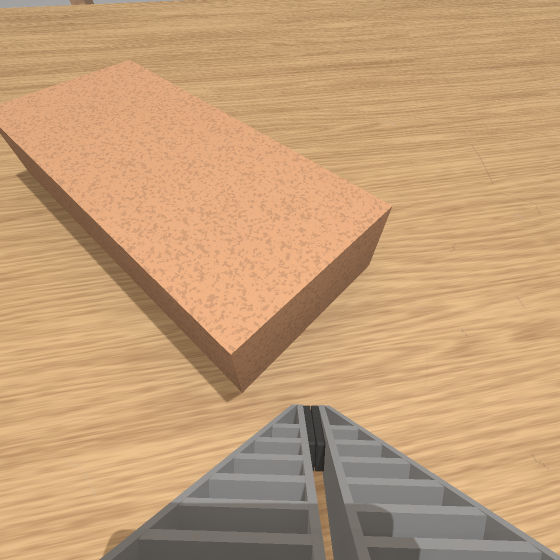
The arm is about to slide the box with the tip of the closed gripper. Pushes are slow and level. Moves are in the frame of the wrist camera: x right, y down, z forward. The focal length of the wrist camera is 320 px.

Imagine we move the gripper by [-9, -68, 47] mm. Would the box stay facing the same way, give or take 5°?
No.

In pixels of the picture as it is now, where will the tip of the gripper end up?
[280, 223]

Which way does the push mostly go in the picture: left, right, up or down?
up

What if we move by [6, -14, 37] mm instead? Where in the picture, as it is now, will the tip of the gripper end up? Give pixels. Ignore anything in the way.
[316, 347]

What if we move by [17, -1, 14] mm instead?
[352, 396]

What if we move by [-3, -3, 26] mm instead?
[295, 382]
